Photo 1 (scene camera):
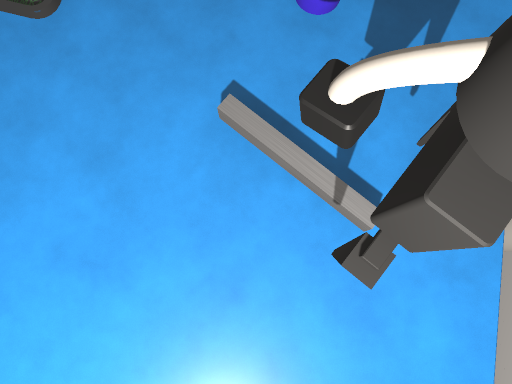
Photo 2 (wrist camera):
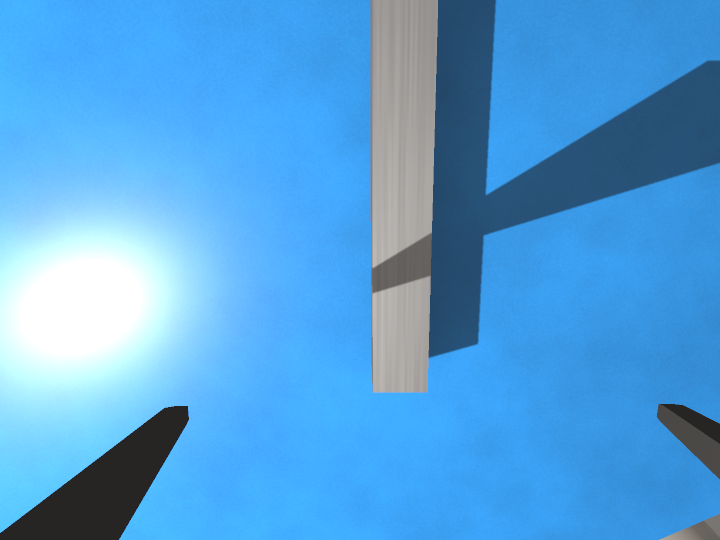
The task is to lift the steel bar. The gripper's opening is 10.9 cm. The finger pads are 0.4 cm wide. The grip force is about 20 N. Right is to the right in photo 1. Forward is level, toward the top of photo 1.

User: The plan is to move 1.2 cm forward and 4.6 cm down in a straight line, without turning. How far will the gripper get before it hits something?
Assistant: All the way
